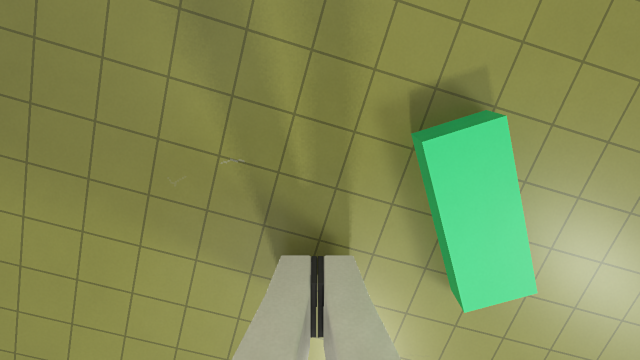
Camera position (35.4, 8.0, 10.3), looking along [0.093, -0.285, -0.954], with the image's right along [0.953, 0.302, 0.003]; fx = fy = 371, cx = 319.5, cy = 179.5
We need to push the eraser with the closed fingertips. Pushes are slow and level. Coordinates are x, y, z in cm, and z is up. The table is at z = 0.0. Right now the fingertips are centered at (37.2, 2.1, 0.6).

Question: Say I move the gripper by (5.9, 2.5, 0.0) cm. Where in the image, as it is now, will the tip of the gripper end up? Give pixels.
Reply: (534, 261)

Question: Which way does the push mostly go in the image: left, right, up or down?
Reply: right

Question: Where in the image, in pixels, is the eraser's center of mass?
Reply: (474, 214)

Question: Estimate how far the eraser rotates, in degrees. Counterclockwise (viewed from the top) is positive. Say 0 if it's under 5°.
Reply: 54
